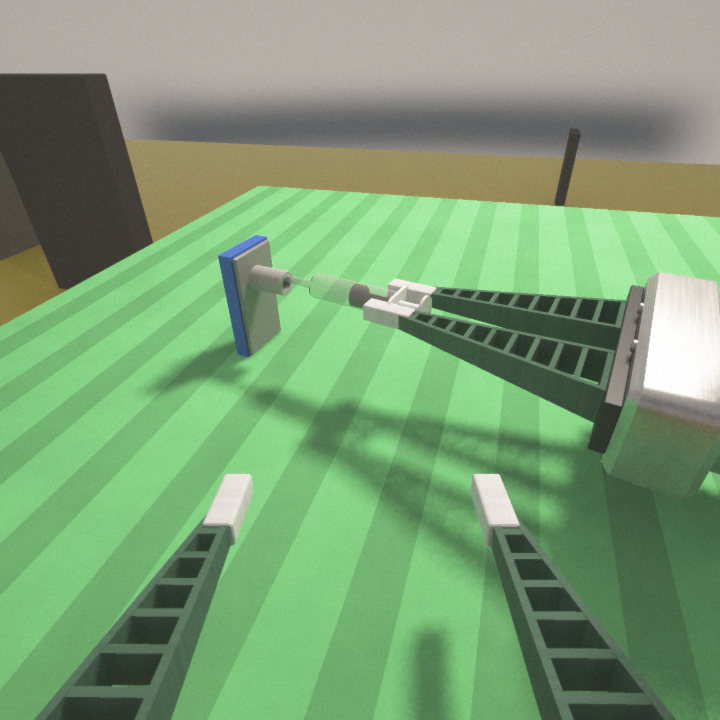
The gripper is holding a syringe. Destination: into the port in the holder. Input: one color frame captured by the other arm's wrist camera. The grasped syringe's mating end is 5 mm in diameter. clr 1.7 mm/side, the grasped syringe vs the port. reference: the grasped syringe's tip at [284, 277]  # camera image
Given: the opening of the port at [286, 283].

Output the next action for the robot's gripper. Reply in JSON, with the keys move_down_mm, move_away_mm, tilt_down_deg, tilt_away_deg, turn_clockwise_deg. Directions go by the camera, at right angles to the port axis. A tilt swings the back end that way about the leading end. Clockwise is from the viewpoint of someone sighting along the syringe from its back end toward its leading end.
{"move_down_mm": 3.1, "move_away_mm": 4.0, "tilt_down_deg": -2, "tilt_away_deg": 4, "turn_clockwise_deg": 0}
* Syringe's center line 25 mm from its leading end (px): [319, 286]
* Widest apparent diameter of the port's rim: 14 px
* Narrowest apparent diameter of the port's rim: 7 px
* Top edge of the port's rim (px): [287, 276]
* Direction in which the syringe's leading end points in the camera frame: [-0.86, -0.27, 0.42]

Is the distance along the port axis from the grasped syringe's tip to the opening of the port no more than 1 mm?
Yes
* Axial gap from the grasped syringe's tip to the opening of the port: 0.6 mm
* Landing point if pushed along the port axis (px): [284, 277]
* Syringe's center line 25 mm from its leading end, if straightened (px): [321, 285]
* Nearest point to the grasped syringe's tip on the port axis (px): [287, 283]
